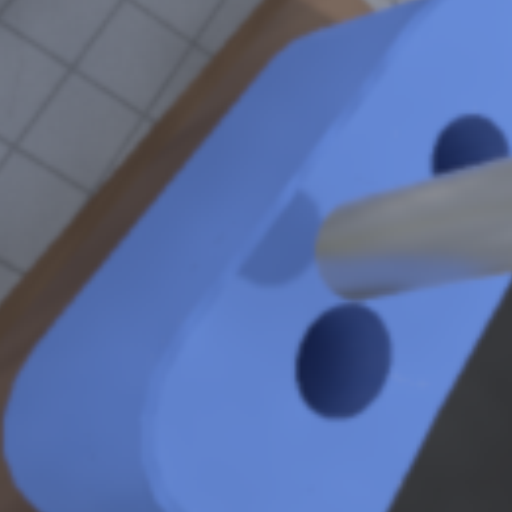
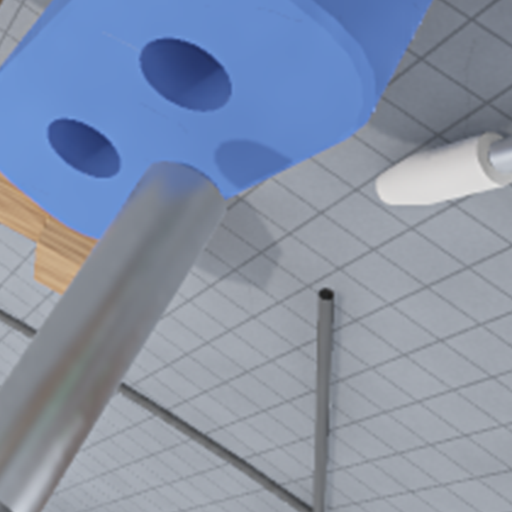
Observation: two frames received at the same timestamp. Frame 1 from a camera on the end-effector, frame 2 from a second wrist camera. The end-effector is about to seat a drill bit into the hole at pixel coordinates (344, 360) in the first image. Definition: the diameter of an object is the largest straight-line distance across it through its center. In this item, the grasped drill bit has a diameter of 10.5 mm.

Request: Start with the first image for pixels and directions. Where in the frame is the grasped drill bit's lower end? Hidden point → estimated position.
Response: (354, 249)
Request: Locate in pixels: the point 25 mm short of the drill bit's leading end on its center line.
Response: (497, 217)
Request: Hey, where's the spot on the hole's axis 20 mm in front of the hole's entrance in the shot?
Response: (448, 356)
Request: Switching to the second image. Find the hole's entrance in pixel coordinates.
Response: (184, 75)
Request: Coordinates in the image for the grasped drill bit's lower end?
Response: (189, 185)
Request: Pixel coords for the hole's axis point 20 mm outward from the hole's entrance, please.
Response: (103, 196)
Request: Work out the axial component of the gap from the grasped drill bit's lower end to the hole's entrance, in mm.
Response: 7.0 mm
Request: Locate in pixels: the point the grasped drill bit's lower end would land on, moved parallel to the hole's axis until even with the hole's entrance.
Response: (214, 145)
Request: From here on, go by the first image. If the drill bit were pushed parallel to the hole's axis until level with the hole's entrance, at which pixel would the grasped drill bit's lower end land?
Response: (321, 254)
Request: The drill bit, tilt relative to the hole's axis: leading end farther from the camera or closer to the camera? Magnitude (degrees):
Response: closer, 2.0°
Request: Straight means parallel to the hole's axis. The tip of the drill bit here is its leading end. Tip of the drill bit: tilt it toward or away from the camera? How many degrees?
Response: Away, 2.0°
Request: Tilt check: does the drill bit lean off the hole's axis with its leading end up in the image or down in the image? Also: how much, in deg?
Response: down, 2.9°
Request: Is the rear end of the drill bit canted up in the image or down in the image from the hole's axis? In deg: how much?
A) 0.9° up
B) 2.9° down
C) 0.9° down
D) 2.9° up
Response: D
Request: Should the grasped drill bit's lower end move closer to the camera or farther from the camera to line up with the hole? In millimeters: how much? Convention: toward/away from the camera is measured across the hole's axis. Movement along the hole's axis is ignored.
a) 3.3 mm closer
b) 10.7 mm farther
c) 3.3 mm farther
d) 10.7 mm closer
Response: c
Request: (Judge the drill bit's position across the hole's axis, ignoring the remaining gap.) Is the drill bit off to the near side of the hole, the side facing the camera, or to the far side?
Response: near
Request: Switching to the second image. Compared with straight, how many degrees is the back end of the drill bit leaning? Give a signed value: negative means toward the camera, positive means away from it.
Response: +3.5°
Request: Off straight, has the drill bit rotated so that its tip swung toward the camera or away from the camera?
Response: Toward the camera
